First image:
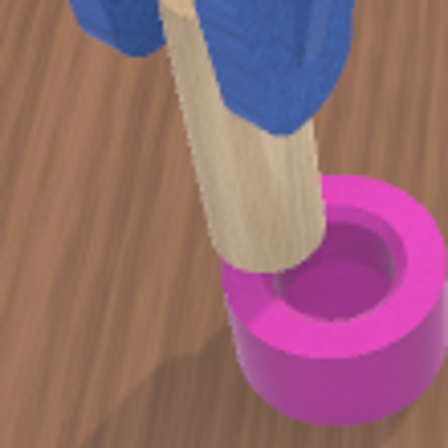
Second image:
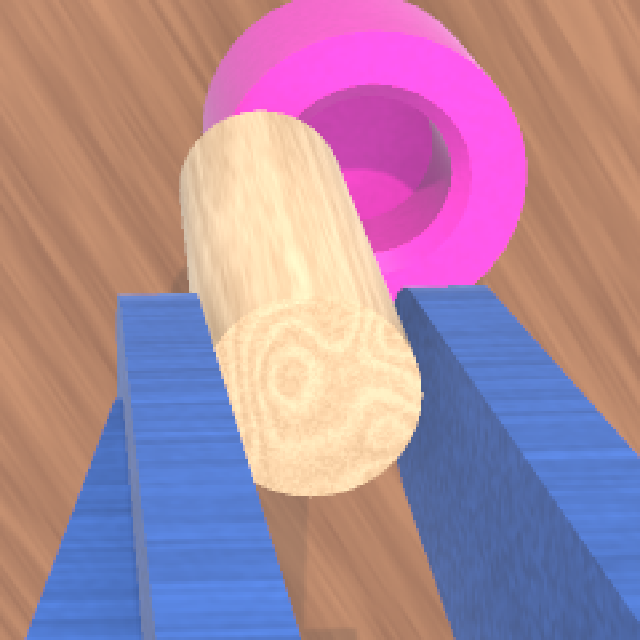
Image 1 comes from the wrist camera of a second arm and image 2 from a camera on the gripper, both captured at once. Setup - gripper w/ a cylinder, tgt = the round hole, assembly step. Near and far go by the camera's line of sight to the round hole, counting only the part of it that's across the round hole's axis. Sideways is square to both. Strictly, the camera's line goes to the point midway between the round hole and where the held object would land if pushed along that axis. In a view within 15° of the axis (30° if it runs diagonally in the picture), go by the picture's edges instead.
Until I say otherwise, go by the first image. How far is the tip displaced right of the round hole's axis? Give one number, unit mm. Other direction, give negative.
-6
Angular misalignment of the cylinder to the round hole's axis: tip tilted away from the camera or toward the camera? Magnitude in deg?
Toward, 2 degrees
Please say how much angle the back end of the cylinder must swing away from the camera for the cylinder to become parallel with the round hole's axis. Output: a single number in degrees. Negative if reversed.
-2
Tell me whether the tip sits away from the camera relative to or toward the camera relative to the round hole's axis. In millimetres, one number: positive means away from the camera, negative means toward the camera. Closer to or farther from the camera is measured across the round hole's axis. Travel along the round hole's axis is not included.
6
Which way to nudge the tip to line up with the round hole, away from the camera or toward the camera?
Toward
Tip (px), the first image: x=267, y=226
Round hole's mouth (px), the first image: x=333, y=263
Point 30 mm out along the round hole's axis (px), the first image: x=311, y=71
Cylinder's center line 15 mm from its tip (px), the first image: x=251, y=133
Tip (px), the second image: x=260, y=188
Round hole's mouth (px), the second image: x=370, y=180
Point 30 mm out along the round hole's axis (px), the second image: x=452, y=344
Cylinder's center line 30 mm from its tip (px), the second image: x=299, y=347
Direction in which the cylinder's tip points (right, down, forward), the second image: [0.06, -0.23, 0.97]
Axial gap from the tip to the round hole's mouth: 0 mm
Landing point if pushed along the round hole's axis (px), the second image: x=259, y=186
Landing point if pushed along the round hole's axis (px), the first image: x=268, y=229
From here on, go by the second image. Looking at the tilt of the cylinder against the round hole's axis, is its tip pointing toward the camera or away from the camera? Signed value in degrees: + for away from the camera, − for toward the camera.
1
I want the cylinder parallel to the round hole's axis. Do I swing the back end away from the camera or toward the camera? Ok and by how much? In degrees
Away, 1 degree
